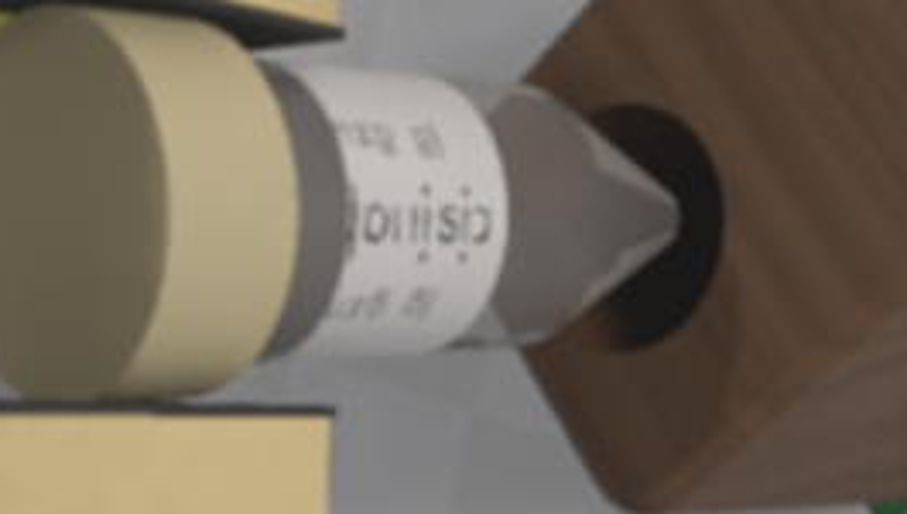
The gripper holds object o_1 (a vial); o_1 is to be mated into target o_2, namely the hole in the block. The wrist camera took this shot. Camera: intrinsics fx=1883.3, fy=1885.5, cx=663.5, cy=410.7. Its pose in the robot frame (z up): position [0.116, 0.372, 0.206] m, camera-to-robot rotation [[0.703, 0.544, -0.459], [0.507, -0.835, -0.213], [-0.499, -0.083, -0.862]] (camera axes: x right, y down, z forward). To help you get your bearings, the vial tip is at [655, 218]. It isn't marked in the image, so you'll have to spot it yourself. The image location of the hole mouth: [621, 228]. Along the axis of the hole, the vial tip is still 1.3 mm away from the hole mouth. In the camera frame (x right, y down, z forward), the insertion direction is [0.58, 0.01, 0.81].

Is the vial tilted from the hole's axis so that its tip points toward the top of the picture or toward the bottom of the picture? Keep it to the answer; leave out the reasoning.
up

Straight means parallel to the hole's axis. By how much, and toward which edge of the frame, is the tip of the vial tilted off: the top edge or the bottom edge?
5° toward the top edge

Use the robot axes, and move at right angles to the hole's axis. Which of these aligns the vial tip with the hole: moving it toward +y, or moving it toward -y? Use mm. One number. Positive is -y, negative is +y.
3.1

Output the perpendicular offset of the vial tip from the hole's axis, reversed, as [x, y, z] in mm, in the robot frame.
[-3.9, -3.1, -0.5]

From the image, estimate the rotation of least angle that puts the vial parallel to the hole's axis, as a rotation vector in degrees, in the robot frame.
[-6, 1, 0]

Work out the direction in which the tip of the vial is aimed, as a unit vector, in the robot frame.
[0.05, 0.21, -0.98]

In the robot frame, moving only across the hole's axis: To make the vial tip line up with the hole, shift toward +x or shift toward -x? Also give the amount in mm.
3.9 mm -x

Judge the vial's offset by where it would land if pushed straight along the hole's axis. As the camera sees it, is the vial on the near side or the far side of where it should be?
the near side

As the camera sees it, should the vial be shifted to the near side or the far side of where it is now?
the far side

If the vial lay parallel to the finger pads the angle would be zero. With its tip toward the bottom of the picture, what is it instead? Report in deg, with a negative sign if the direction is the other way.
-5

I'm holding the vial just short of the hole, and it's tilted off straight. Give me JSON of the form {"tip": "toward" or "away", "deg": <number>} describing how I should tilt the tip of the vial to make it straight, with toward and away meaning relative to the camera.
{"tip": "away", "deg": 3}

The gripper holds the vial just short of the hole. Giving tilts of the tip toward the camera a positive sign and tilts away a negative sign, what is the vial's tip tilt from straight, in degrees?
+3°

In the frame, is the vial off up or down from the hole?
up
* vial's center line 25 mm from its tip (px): [465, 215]
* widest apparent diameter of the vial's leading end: 60 px
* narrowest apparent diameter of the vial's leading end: 46 px
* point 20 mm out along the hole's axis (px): [483, 208]
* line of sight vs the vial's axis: 39 deg
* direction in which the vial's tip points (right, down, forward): [0.63, -0.07, 0.77]
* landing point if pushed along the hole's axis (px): [663, 220]
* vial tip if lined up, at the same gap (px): [612, 227]
